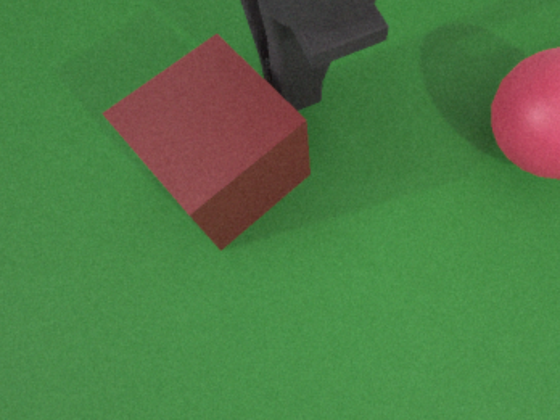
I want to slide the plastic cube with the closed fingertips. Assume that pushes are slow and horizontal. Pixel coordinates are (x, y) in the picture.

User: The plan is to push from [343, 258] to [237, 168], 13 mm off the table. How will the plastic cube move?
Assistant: It slides along with almost no turn.
